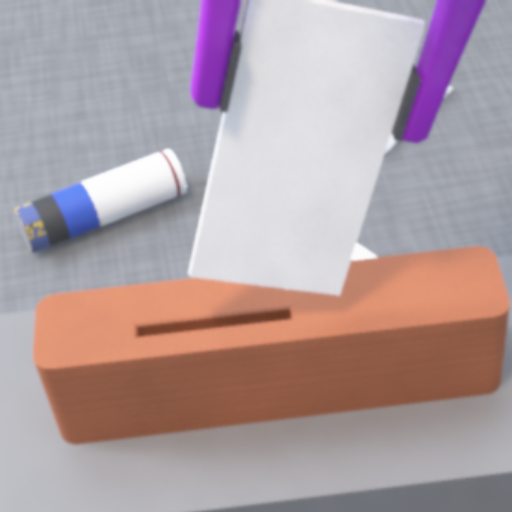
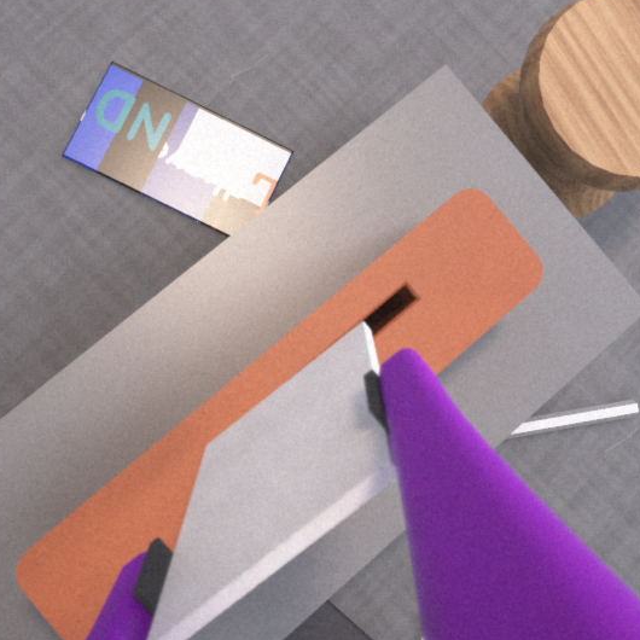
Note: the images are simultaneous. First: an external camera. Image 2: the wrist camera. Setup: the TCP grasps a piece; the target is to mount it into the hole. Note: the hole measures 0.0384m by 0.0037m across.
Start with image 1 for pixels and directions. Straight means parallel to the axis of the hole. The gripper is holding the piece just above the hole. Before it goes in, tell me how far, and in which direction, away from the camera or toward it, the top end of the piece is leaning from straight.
9 degrees, away from the camera
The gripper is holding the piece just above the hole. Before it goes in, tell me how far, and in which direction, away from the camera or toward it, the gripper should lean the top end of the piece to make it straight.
9 degrees, toward the camera
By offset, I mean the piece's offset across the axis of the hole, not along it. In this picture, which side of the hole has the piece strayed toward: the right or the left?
It has strayed toward the right.
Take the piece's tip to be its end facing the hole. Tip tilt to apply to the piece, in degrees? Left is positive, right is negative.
-18°
